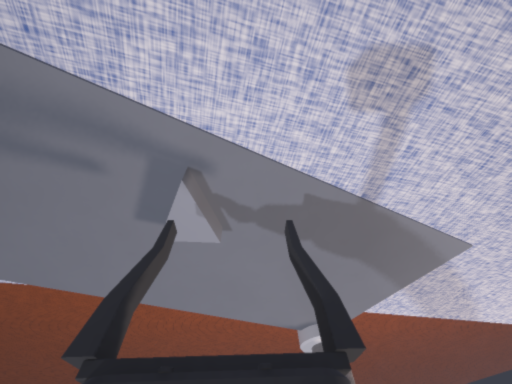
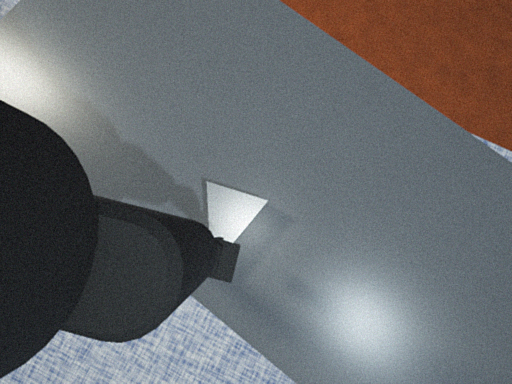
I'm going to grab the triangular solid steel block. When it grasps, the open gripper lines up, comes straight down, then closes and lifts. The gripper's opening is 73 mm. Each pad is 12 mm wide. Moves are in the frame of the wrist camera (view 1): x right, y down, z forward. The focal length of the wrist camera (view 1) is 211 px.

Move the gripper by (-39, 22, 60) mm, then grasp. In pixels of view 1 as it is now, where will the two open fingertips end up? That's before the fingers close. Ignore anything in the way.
(158, 239) and (236, 239)

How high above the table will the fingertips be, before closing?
6 mm

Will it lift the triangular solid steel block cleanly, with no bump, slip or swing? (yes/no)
no
